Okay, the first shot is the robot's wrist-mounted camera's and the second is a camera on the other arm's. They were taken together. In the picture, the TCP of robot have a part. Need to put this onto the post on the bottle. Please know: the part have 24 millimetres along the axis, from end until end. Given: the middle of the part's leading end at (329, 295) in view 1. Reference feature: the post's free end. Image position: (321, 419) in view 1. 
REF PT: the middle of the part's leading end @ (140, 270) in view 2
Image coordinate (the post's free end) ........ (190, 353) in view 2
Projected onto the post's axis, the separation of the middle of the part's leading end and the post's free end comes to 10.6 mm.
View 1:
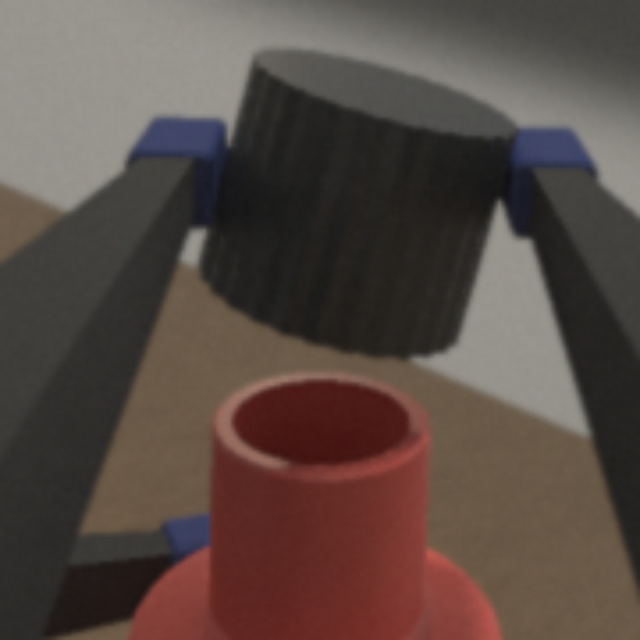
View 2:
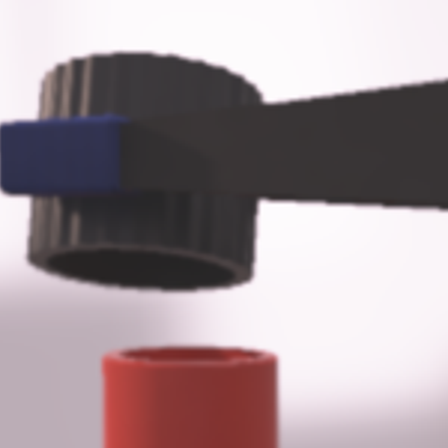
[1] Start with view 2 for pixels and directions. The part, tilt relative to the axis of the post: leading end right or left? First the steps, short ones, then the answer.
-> Leading end at (140, 270)
20 mm back along its center line: (151, 122)
If it were straight, that would be at (139, 113)
The difference has a component of 11.1 px right
At about 7.68 px/mm, that's 11.1 / 7.68 = 1.4 mm
Its back end leans asin(1.4 / 20) = 4° that way, so its leading end points left
=> Left

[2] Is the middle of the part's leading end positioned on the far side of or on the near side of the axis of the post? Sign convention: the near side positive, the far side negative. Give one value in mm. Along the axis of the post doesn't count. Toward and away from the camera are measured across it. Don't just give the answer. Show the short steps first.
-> View 2: leading end at (140, 270), post at (190, 353)
View 1: leading end at (329, 295), post at (321, 419)
Let g be the gap along the axis, d the offset away from view 2's camera, and s the offset to the right in view 2
s ≈ -6.5 mm
In view 2 it looks 10.8 mm out along the axis: 0.99 g + 0.11 d = 10.8
In view 1 it looks 0.5 mm across the axis (right is positive): 0.93 d + 0.38 s = 0.5
Solving: g = 10.6 mm, d = 3.2 mm
=> -3.2

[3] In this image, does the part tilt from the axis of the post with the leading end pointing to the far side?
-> No
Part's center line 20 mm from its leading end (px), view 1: (377, 121)
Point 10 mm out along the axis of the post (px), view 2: (190, 275)
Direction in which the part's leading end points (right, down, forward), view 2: [-0.07, 0.99, -0.10]
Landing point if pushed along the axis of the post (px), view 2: (141, 351)
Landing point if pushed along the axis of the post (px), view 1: (327, 388)

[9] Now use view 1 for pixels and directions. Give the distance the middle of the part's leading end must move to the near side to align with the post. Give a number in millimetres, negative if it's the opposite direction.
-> 7.2

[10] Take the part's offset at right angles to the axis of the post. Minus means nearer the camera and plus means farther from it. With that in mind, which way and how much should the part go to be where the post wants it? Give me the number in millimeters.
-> -7.2 mm
